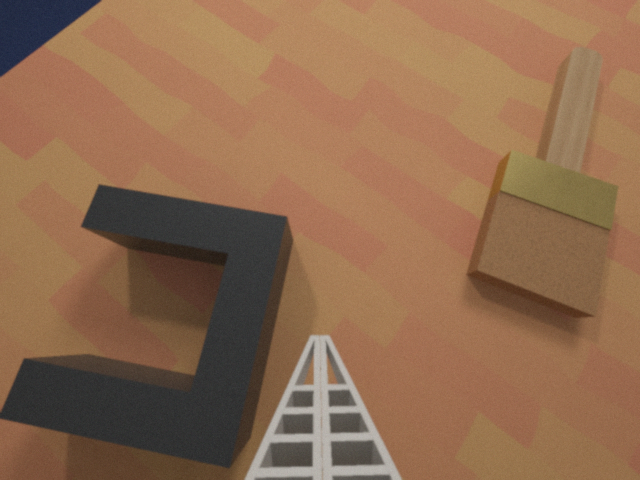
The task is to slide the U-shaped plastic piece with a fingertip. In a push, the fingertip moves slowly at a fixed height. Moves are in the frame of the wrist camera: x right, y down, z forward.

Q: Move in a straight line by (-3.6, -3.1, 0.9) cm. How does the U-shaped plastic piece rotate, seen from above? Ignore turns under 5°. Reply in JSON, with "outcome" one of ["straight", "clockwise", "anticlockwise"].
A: {"outcome": "anticlockwise"}
